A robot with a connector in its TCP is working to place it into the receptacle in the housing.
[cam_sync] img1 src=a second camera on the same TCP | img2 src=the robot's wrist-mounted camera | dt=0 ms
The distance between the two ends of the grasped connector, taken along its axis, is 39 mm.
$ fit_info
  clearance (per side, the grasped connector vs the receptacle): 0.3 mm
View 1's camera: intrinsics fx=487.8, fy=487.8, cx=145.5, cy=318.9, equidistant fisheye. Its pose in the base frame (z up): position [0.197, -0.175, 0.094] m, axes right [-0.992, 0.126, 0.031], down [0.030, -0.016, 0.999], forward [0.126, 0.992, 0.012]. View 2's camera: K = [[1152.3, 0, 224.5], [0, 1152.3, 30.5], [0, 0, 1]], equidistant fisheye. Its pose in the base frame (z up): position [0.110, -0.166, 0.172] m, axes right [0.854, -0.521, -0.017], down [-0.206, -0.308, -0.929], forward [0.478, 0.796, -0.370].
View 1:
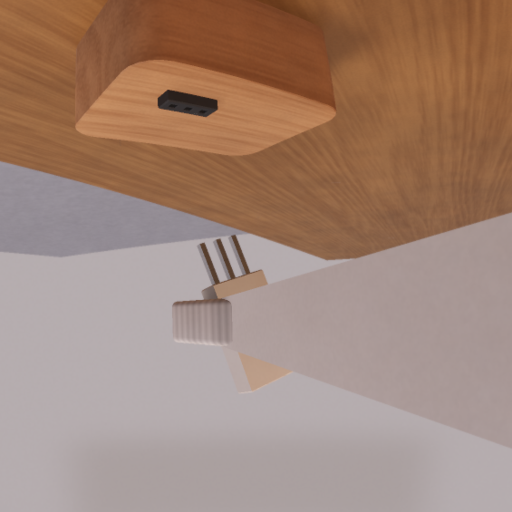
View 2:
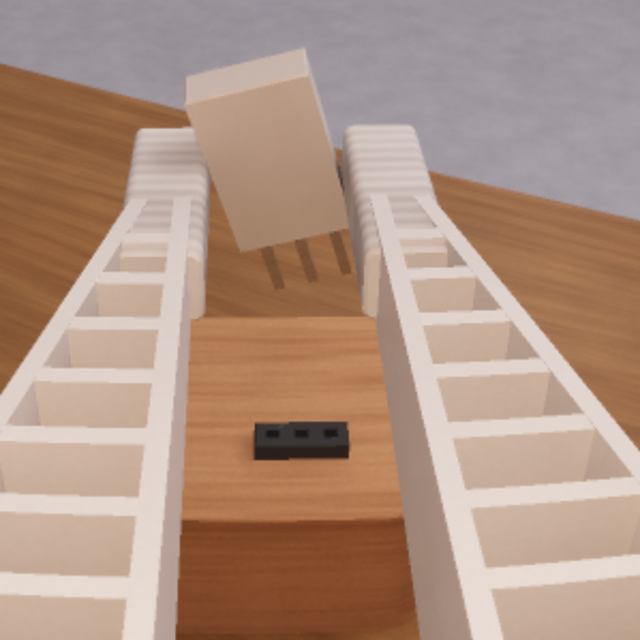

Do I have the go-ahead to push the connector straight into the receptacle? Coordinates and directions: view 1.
Not yet. Tilt the connector's tail end 19° to the left, pivoting on its tip. Shift the connector 6 mm to the left and 10 mm further from the camera. Then slide it straight in.
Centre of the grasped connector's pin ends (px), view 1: (216, 240)
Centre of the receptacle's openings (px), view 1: (188, 109)
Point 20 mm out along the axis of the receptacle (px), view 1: (191, 173)
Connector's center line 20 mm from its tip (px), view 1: (244, 313)
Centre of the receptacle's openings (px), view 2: (301, 432)
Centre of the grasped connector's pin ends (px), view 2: (313, 278)
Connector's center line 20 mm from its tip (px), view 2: (280, 180)
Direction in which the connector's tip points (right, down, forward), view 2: [0.27, 0.80, 0.53]
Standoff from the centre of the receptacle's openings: 41 mm
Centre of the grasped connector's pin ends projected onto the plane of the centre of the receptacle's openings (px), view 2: (306, 477)
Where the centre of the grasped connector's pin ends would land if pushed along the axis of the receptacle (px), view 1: (207, 94)

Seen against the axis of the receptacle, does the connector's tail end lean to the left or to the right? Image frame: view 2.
Left

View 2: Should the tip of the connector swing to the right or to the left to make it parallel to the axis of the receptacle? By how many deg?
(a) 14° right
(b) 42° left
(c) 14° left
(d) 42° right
c
